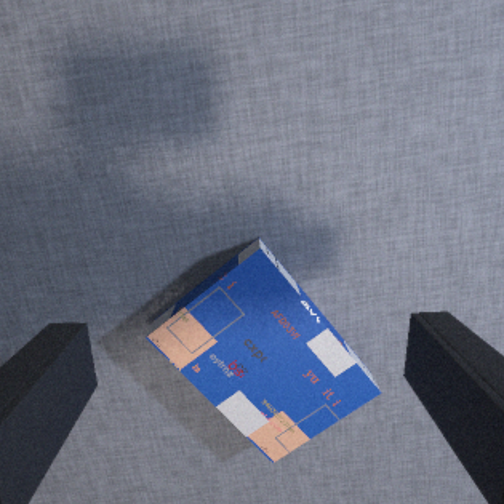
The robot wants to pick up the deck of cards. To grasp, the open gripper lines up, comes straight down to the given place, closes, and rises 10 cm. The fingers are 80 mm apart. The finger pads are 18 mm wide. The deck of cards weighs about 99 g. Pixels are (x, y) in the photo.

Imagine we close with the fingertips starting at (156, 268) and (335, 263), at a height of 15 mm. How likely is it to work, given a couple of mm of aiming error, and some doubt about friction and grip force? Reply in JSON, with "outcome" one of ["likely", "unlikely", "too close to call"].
{"outcome": "unlikely"}
